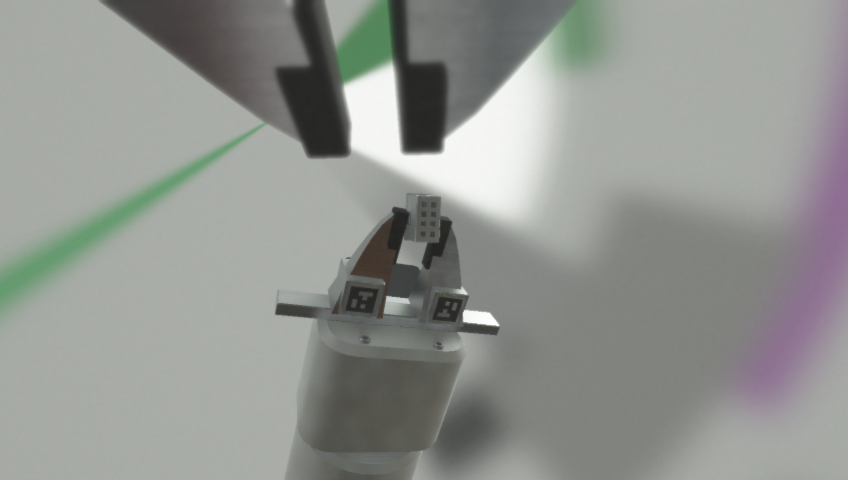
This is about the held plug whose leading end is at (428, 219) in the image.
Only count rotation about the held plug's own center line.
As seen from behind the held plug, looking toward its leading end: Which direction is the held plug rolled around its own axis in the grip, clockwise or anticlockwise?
clockwise
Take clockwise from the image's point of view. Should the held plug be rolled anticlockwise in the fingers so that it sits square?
no
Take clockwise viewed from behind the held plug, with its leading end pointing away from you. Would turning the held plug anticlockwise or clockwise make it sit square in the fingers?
anticlockwise
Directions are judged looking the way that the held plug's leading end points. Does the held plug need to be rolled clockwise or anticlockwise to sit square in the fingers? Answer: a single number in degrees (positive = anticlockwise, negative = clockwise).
9
